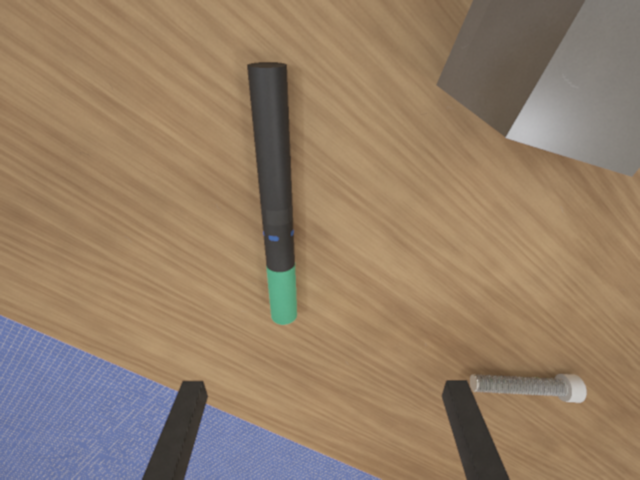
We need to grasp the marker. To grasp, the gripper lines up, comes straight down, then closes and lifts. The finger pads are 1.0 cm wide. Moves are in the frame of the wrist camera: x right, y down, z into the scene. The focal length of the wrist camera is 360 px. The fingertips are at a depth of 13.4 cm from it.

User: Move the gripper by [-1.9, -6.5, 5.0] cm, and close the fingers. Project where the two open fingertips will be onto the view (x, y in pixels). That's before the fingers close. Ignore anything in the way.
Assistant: [198, 220] and [371, 219]

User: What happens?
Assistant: It's held firmly, and lifts cleanly.
